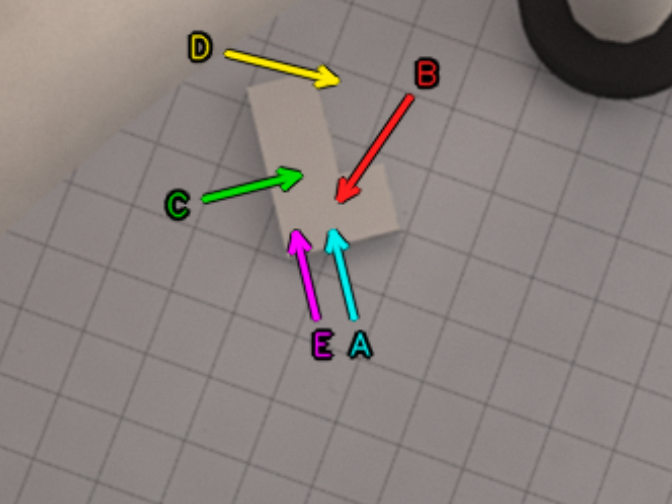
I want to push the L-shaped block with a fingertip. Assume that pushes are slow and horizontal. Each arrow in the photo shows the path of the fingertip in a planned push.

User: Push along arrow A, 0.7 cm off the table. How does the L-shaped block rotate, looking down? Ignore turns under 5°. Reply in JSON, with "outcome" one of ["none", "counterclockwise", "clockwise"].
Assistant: {"outcome": "none"}
